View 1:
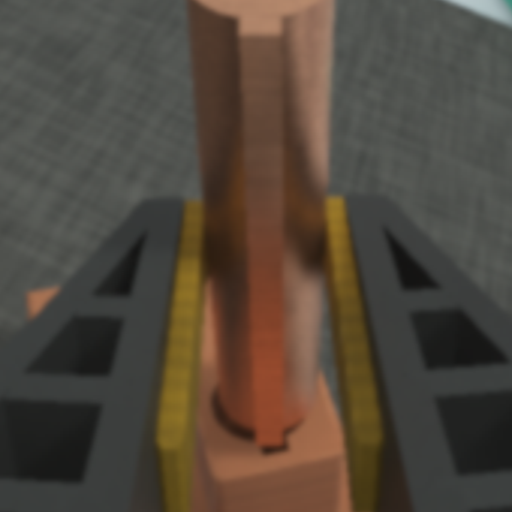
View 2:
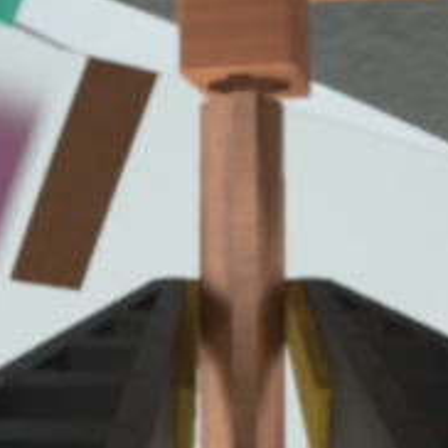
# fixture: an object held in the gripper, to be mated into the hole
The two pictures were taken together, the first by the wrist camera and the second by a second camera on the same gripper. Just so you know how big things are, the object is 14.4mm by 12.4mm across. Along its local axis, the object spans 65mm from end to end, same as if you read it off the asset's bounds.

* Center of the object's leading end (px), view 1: [268, 389]
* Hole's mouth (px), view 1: [260, 401]
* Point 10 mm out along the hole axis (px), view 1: [258, 357]
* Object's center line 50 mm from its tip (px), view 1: [262, 108]
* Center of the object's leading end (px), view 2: [242, 106]
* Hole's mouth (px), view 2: [248, 86]
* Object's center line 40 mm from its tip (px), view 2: [242, 379]
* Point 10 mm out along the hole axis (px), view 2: [249, 152]
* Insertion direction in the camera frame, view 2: [-0.01, -1.00, -0.03]
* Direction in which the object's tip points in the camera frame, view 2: [0.00, -1.00, 0.02]
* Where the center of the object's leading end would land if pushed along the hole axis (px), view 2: [241, 86]
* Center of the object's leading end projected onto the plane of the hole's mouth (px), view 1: [268, 402]

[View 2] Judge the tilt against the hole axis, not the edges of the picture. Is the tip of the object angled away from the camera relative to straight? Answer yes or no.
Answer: yes

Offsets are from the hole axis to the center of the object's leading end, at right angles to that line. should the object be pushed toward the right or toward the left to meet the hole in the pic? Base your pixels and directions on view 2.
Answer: toward the right

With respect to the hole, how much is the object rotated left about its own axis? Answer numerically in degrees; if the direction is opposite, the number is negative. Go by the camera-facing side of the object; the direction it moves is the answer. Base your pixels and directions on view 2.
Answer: -13
